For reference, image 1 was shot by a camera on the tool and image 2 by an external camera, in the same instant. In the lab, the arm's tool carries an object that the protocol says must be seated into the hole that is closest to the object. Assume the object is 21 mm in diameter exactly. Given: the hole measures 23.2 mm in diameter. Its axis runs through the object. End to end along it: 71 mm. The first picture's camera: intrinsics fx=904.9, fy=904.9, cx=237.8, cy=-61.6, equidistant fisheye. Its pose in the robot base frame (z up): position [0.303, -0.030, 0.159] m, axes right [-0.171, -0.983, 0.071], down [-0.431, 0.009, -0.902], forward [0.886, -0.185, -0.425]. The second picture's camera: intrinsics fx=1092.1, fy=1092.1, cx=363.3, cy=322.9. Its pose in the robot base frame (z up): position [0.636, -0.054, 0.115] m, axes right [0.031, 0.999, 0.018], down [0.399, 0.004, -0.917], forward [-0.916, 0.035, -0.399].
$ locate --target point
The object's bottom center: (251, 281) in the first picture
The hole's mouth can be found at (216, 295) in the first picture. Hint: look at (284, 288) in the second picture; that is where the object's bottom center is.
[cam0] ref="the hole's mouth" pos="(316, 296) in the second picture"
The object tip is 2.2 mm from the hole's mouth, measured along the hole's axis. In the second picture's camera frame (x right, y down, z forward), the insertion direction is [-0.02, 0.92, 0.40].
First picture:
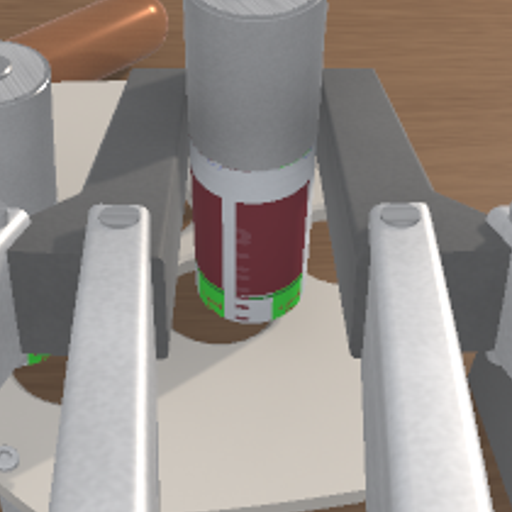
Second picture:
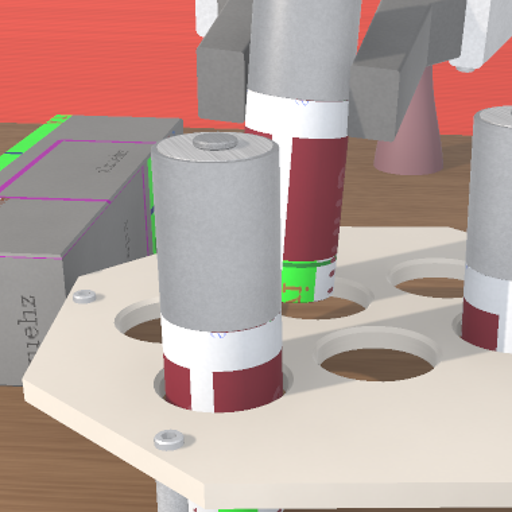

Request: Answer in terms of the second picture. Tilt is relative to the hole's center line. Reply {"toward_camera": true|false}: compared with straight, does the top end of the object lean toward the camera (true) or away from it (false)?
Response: {"toward_camera": false}
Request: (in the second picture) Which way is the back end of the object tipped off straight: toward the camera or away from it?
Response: The back end is tipped away from the camera.
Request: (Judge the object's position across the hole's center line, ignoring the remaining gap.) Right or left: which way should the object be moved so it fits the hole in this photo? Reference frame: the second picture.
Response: right
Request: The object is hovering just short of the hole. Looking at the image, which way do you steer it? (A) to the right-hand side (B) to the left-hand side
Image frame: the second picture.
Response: A
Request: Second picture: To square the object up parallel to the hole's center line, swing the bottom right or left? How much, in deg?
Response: 5 deg right
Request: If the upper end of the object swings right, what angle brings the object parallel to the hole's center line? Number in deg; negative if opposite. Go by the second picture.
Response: -5
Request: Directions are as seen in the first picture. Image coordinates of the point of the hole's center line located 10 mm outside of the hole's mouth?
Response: (219, 259)
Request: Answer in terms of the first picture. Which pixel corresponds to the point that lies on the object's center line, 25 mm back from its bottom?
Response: (252, 193)
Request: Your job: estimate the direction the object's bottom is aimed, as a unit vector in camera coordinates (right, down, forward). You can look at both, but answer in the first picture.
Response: [0.00, 0.86, 0.51]
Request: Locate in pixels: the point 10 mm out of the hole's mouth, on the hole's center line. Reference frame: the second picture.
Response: (316, 252)
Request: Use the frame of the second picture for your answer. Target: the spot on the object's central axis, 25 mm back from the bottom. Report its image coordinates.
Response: (293, 172)
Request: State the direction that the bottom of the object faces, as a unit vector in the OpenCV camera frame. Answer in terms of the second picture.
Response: [-0.10, 0.94, 0.32]
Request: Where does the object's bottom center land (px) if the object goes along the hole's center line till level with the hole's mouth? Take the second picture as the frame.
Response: (284, 298)
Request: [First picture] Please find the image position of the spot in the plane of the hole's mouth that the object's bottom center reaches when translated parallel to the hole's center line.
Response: (250, 288)
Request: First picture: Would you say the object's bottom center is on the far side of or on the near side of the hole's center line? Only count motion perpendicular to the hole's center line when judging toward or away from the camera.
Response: far side
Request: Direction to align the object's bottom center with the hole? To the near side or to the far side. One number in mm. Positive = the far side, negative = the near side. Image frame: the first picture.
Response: -2.7
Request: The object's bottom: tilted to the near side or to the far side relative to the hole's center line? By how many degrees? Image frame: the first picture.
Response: 6 deg to the far side
